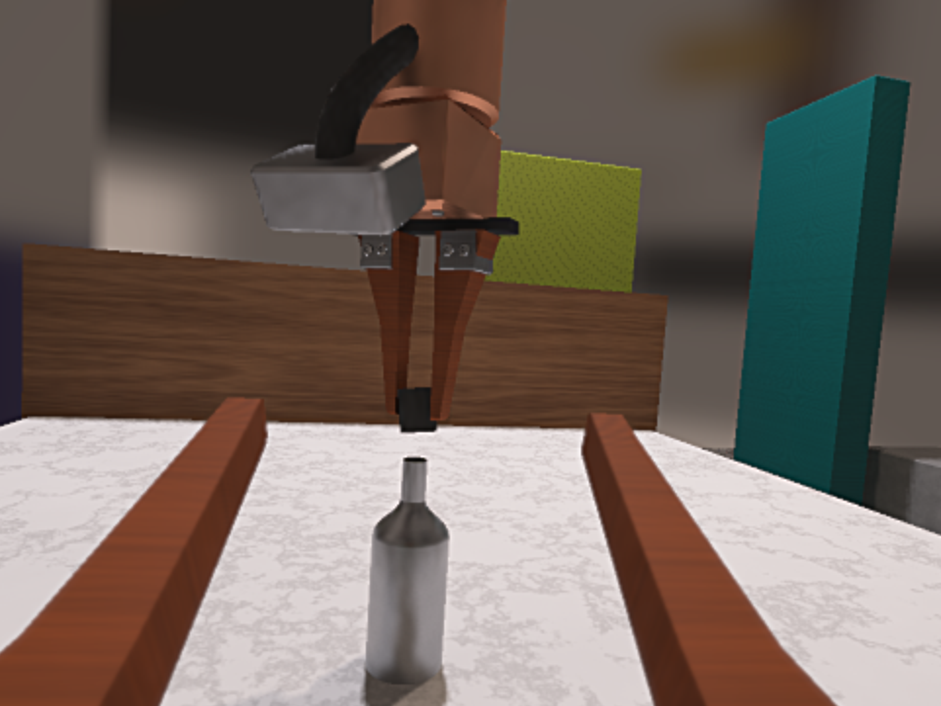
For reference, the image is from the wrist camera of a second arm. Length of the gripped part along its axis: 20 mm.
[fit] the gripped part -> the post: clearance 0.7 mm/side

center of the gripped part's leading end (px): [418, 432]
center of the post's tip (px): [415, 459]
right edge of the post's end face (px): [427, 459]
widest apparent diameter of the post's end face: 25 px
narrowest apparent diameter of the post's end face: 6 px
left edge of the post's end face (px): [402, 458]
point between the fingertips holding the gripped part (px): [417, 416]
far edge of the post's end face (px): [415, 456]
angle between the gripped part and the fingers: 13°
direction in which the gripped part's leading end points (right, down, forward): [0.05, 0.99, -0.11]

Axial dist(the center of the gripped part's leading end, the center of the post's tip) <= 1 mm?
no
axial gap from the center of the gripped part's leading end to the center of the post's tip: 1.10 cm
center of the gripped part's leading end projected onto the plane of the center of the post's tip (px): [417, 455]

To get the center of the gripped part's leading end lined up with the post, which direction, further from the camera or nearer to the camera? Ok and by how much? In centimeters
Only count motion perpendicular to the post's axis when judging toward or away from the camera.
Can't tell exactly from this view: somewhere between 2.20 cm nearer and 0.60 cm nearer. A closer look or another angle would help.

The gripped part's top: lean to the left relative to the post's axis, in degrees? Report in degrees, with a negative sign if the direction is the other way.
6

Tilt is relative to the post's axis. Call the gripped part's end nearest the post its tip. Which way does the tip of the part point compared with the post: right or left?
Right

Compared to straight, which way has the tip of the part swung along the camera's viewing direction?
Toward the camera

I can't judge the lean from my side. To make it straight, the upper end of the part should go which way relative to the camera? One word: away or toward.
toward
